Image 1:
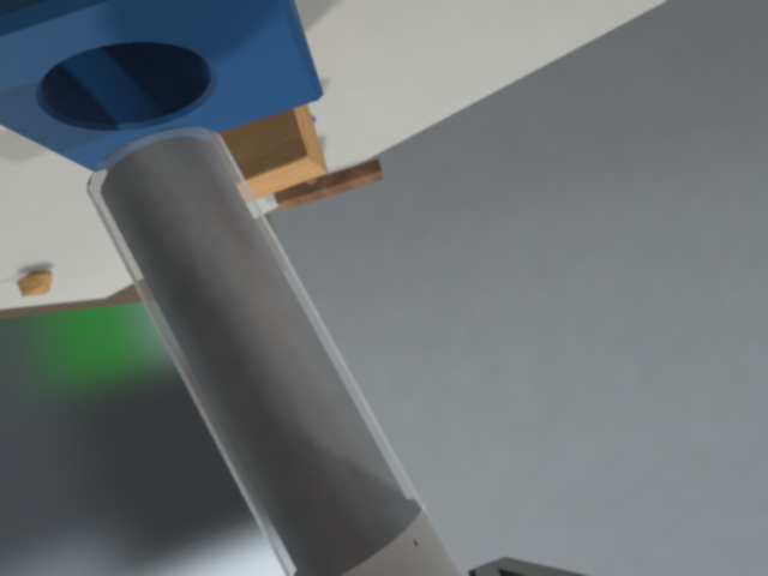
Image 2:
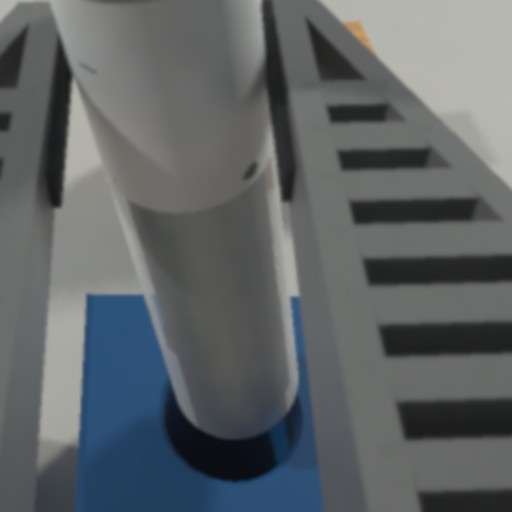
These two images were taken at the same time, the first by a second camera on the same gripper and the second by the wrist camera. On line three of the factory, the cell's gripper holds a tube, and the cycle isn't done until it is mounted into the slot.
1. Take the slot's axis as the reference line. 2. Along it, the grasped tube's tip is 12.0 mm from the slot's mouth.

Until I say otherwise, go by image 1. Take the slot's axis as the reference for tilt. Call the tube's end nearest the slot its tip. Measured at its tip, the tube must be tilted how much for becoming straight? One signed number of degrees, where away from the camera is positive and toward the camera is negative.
-4°
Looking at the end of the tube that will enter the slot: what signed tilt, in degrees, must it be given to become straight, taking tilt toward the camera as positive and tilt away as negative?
4°
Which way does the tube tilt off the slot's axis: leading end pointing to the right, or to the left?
left
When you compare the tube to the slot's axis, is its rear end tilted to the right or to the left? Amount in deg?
right, 11°
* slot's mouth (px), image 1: [132, 91]
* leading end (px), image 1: [155, 163]
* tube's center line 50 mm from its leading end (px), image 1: [311, 455]
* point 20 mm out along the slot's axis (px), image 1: [166, 213]
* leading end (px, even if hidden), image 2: [236, 380]
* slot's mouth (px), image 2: [231, 411]
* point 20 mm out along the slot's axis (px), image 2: [243, 358]
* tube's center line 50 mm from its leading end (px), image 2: [200, 208]
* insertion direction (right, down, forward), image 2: [-0.07, 0.71, 0.70]
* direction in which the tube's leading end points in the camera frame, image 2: [0.14, 0.70, 0.70]
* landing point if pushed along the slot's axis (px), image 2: [229, 410]
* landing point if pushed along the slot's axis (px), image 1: [135, 91]
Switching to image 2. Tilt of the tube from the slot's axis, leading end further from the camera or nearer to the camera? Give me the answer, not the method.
further
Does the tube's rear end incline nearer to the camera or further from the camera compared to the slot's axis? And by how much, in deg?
nearer, 3°
